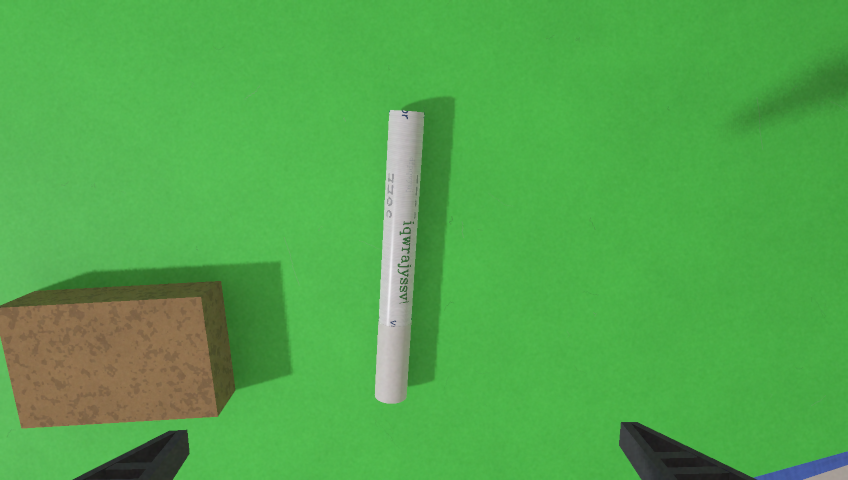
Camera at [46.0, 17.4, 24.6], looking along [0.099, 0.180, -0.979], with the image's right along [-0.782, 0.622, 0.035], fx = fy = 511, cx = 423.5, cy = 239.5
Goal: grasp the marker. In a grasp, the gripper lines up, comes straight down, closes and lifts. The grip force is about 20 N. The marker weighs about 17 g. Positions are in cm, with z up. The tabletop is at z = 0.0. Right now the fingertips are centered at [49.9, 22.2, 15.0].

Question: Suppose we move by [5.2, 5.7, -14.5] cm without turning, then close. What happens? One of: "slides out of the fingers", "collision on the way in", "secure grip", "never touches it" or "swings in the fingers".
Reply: never touches it

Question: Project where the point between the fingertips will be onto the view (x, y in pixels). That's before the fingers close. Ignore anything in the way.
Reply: [397, 408]

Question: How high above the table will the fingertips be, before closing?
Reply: 0.6 cm

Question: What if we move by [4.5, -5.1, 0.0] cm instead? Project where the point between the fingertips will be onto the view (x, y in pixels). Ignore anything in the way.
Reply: [70, 391]

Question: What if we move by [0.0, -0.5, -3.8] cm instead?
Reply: [395, 347]

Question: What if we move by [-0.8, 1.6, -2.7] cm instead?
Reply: [468, 405]
